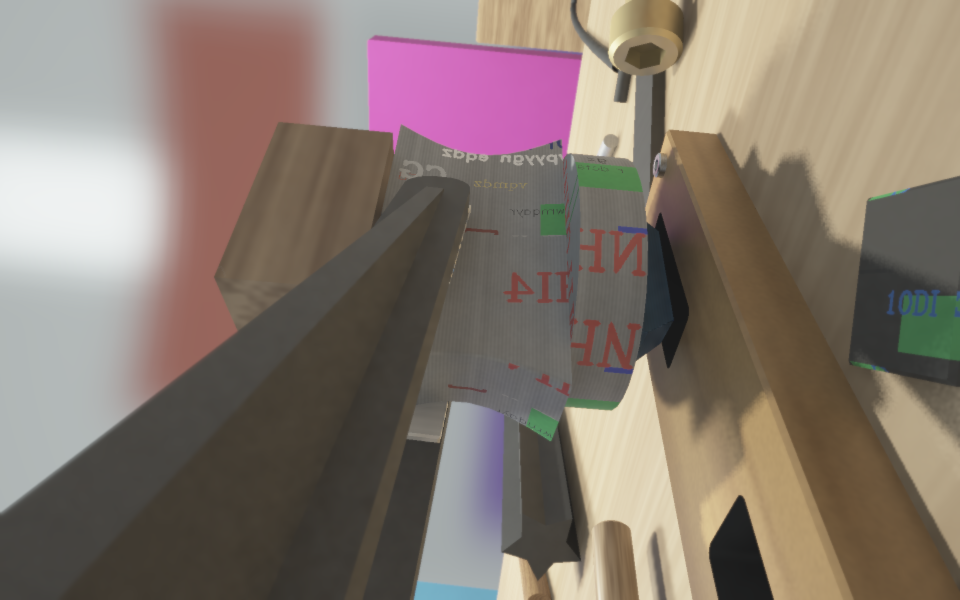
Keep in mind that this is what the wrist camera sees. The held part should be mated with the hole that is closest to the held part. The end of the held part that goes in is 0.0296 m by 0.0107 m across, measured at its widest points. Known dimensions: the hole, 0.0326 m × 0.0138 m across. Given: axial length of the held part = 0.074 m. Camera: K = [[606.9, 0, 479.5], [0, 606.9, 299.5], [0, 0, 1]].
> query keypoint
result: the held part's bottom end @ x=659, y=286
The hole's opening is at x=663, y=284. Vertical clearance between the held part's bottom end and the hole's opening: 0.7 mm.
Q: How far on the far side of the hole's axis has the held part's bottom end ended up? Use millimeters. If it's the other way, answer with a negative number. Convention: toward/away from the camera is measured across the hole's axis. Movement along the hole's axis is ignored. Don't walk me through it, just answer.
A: 1

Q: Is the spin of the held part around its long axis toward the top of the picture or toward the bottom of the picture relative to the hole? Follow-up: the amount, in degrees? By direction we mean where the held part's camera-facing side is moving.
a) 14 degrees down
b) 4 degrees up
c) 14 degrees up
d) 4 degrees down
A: a

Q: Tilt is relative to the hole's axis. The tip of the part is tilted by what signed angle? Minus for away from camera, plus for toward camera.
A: -3°

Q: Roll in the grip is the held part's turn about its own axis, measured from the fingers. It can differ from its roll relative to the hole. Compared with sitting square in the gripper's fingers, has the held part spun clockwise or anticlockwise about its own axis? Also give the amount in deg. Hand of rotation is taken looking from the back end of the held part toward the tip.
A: clockwise, 25 degrees
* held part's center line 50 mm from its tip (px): x=395, y=262
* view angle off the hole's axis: 75 degrees
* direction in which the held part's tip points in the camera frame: [1.00, 0.09, 0.02]
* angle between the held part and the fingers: 86 degrees
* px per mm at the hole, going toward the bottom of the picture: 5.3
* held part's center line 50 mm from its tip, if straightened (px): x=397, y=259
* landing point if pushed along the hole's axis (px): x=662, y=286
